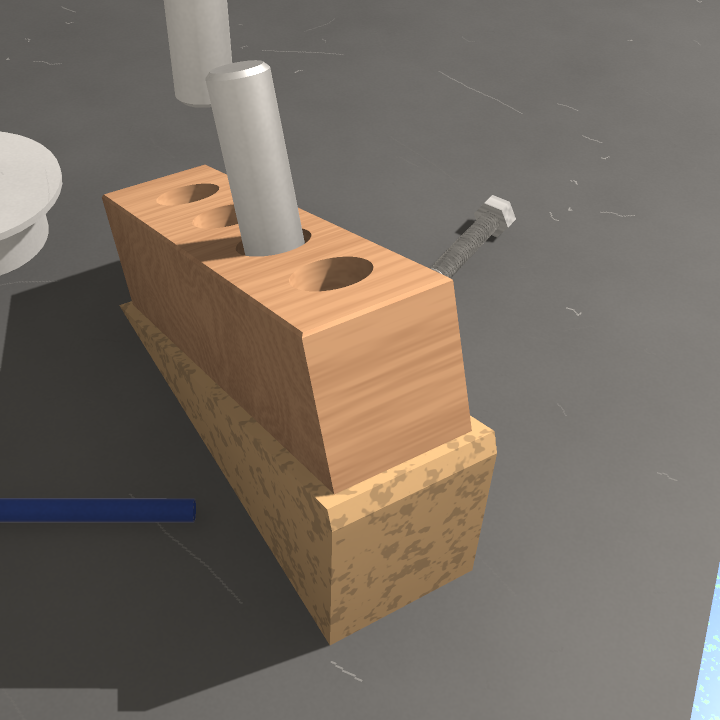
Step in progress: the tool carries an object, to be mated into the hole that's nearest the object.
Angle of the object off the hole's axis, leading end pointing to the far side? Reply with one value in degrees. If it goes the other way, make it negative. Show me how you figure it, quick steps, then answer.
Leading end at (205, 98)
10 mm back along its center line: (200, 47)
If it were straight, that would be at (193, 45)
The difference has a component of 1.4 px to the near side
At about 0.76 px/mm, that's 1.4 / 0.76 = 1.8 mm
Its tail end leans asin(1.8 / 10) = 10° that way, so its leading end points to the far side
Final answer: 10
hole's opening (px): (226, 215)
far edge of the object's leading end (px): (204, 89)
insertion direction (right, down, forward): [0.16, 0.88, 0.45]
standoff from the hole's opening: 24.5 mm
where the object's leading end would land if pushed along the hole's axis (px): (232, 217)
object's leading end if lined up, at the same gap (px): (199, 97)
